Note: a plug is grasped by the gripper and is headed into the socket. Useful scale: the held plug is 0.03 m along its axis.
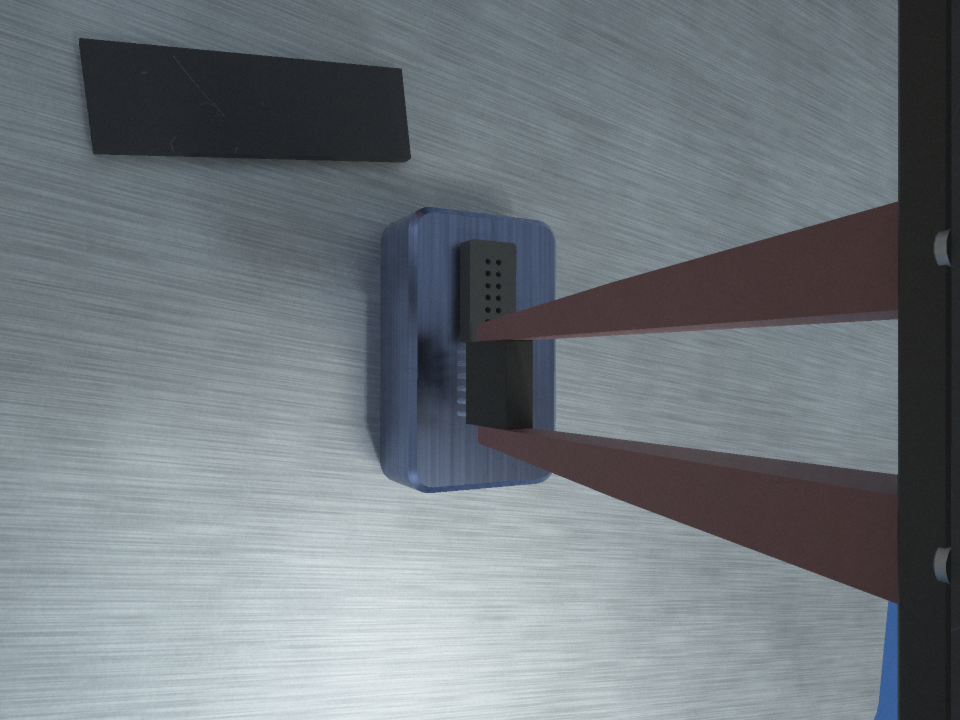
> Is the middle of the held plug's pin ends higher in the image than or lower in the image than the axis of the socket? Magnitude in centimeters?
Lower, 2.5 cm
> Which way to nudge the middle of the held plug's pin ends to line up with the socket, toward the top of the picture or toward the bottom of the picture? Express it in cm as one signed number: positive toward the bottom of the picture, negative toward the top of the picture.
-2.5
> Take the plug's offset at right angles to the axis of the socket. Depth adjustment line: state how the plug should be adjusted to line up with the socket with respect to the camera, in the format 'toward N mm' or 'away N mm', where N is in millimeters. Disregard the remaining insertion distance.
away 12 mm
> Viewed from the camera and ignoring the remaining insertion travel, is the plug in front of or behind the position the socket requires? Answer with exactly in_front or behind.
in_front
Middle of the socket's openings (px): (493, 291)
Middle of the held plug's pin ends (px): (464, 382)
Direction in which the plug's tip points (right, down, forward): [-0.49, 0.00, 0.87]
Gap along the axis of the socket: 0.0 cm
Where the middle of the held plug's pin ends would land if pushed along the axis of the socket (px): (464, 382)
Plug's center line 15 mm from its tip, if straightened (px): (490, 383)
